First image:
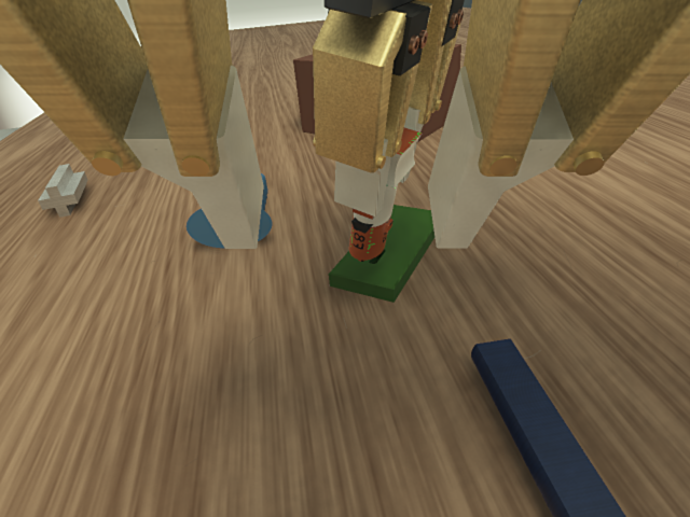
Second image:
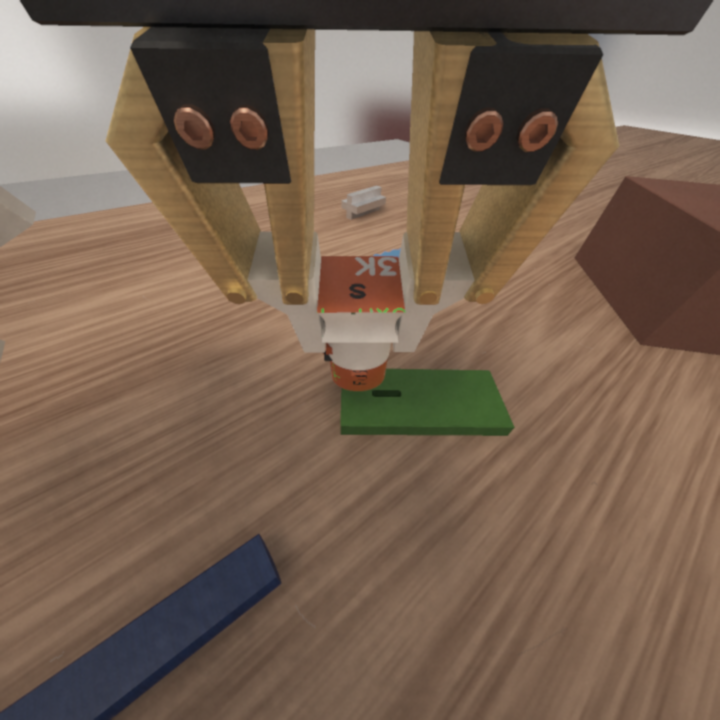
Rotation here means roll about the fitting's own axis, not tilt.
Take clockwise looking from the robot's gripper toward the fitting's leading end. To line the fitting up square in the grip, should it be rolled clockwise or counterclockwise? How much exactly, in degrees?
0.0°
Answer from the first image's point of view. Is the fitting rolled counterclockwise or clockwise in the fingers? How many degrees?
0.0°
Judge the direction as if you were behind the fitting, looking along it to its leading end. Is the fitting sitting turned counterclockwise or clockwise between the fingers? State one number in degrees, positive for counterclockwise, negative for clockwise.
0.0
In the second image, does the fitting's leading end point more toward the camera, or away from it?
Away
